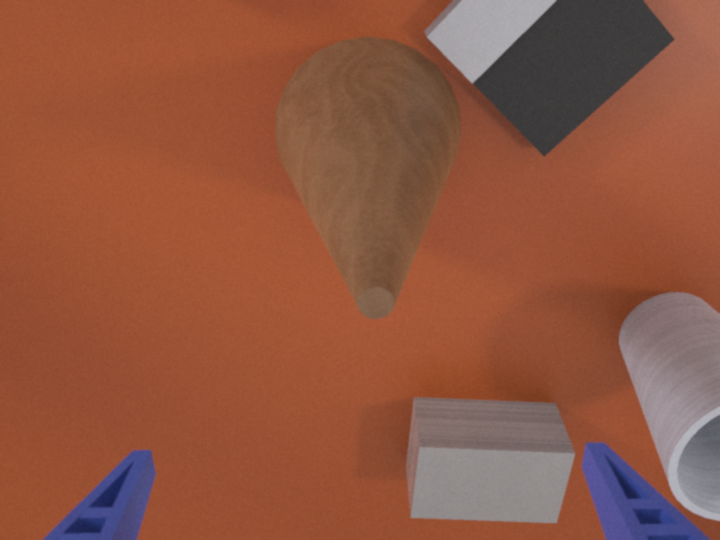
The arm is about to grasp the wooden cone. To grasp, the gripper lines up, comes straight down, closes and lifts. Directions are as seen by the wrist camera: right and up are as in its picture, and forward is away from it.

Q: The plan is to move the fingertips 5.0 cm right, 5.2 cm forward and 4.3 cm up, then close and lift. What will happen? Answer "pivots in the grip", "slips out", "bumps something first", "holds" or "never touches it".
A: bumps something first

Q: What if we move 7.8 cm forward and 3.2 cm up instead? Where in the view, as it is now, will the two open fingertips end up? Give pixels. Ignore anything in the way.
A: (225, 294) and (505, 289)

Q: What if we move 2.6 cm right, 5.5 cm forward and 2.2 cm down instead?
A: (301, 486) and (612, 481)
